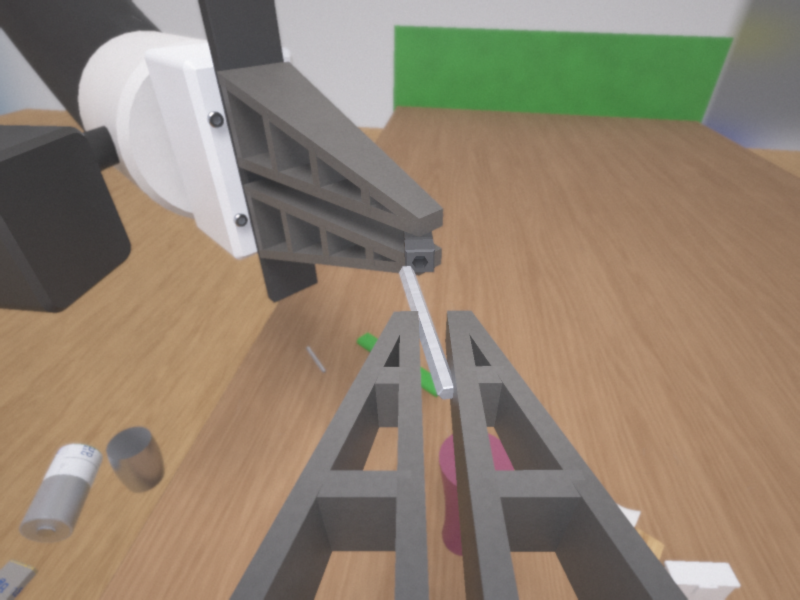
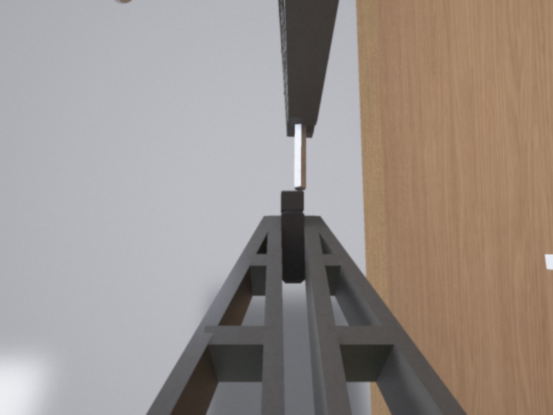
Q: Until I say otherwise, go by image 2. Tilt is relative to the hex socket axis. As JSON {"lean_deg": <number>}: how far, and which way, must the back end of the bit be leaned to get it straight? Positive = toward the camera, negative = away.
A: {"lean_deg": 9}

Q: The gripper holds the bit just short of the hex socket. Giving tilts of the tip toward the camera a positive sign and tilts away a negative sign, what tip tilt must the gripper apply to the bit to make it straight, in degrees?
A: -9°

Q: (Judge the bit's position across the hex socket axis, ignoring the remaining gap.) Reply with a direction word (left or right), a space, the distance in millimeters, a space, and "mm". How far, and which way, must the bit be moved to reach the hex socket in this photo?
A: left 2.2 mm

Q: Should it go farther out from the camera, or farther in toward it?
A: Farther out from the camera, 3.0 mm.

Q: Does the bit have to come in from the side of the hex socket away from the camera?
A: No
